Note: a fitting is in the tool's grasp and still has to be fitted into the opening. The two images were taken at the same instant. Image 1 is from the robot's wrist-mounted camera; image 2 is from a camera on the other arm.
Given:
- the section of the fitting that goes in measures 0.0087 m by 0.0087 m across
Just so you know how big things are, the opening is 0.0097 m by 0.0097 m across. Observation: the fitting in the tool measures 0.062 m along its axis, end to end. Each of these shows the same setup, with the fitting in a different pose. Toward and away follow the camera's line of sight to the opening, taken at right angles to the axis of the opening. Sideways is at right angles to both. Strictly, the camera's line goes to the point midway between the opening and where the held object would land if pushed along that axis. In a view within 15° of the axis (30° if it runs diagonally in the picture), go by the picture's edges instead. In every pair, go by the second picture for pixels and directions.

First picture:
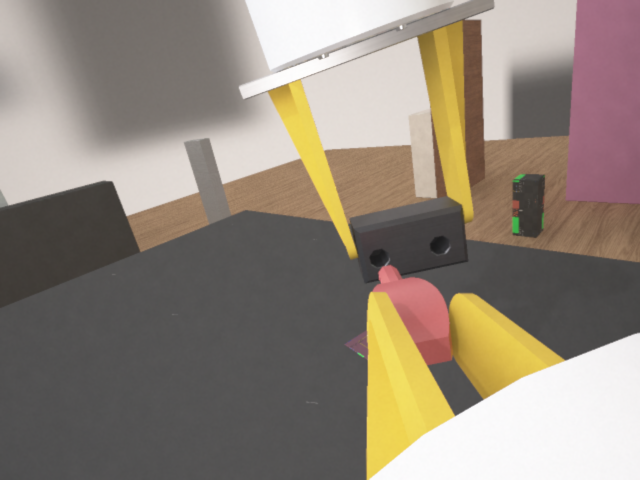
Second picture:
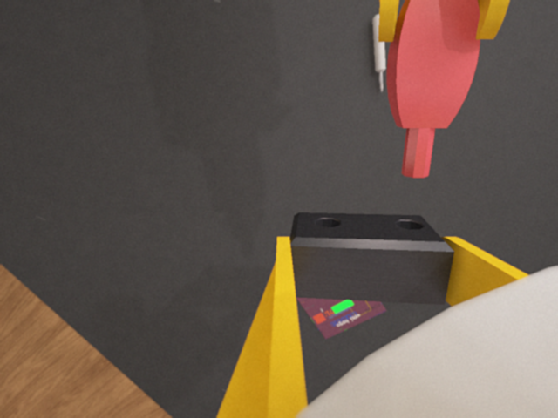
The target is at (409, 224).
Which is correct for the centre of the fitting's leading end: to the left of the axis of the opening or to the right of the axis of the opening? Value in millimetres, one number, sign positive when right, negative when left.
-0.4
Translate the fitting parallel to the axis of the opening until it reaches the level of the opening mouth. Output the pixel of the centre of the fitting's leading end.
(408, 224)
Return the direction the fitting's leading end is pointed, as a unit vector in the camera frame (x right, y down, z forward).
[0.01, 0.95, 0.32]

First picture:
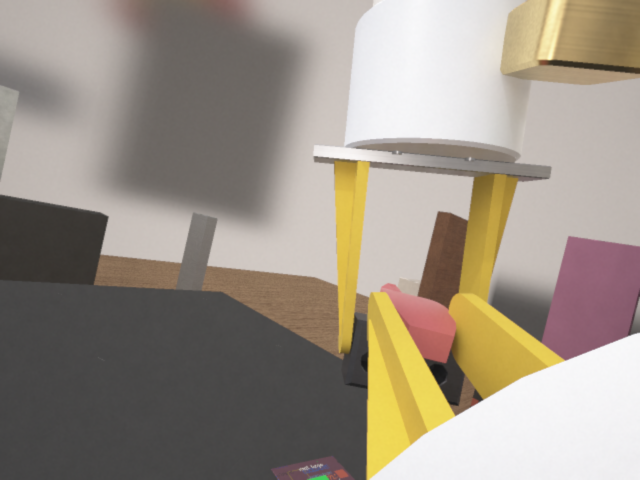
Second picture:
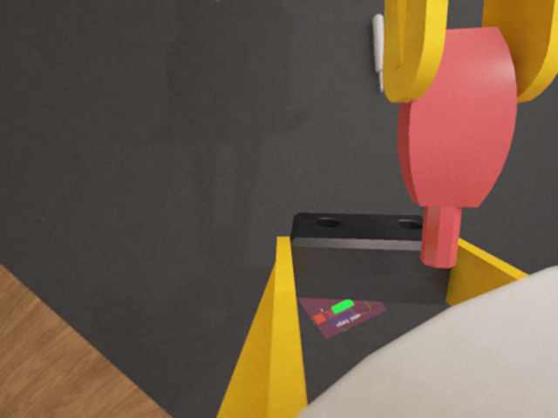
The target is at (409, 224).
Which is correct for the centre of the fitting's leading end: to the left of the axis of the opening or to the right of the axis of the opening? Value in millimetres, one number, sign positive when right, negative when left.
10.3
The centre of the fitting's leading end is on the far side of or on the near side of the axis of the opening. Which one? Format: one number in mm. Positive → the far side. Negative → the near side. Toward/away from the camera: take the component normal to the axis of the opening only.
-33.3
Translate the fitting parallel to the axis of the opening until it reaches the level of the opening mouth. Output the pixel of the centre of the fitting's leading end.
(436, 267)
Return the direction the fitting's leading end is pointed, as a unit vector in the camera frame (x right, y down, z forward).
[0.01, 0.98, 0.19]

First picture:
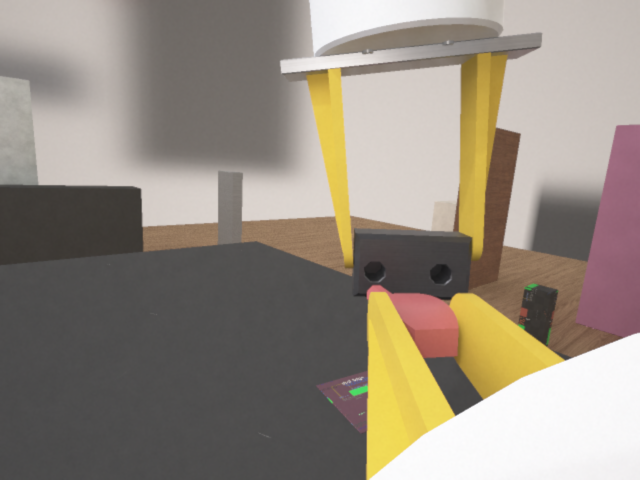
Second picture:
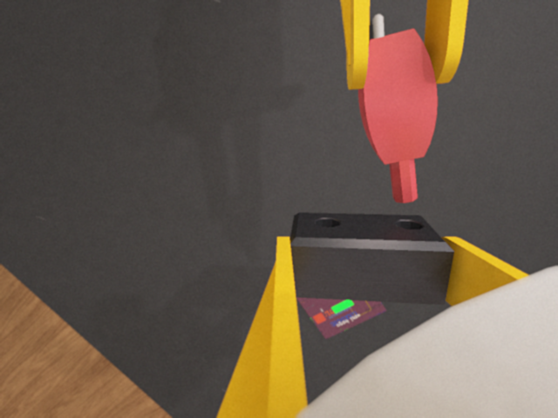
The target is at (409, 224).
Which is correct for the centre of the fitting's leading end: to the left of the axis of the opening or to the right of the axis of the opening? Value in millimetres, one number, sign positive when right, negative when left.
-2.8
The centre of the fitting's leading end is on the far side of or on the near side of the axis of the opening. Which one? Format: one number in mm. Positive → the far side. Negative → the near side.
8.6
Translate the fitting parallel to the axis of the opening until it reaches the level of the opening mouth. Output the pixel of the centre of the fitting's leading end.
(402, 216)
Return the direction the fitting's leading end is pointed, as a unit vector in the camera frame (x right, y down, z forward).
[0.23, 0.91, 0.34]
